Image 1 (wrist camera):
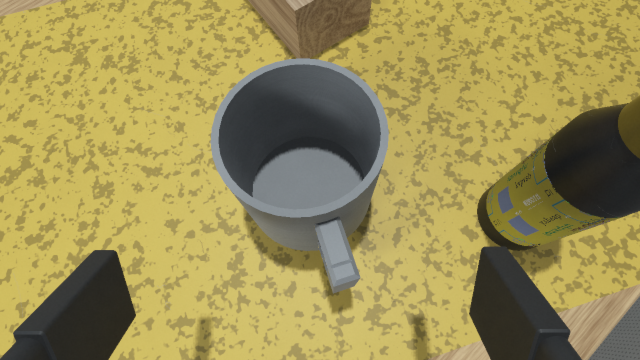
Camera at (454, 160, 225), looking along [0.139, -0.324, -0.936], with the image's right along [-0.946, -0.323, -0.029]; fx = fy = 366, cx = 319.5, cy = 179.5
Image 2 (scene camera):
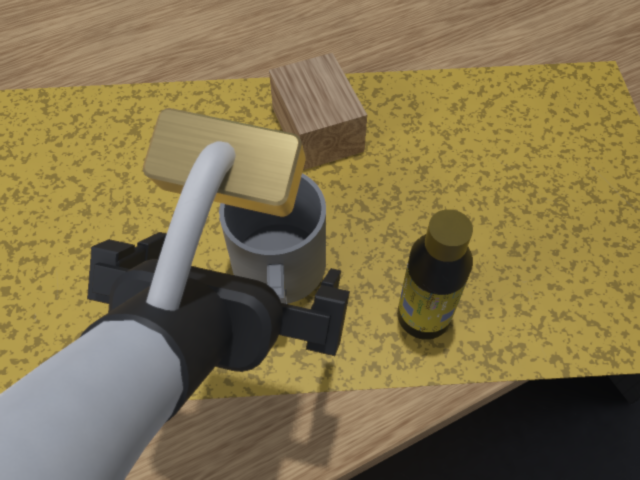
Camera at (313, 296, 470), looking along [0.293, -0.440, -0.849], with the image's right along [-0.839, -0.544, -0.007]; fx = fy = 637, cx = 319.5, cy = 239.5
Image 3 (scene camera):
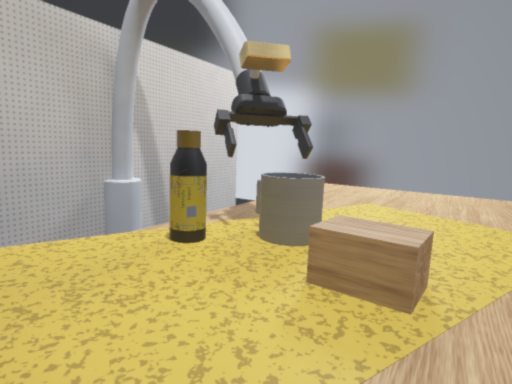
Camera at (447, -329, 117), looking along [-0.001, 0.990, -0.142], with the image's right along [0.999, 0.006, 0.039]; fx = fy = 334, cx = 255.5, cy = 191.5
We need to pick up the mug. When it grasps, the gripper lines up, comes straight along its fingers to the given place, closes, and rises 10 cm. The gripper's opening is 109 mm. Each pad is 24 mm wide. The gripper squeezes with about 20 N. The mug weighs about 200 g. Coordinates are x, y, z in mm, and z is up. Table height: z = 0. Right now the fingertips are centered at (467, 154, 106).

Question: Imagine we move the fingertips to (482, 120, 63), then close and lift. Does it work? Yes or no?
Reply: Yes

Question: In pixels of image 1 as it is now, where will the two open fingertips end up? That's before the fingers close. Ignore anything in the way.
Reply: (182, 210) and (419, 207)

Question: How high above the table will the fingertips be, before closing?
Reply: 63 mm

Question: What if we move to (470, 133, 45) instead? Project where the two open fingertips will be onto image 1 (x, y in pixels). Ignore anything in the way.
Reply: (207, 252) and (429, 250)

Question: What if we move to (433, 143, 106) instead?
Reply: (239, 285) and (592, 283)

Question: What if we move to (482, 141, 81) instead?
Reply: (143, 245) and (418, 243)

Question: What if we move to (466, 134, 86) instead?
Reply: (181, 240) and (466, 237)
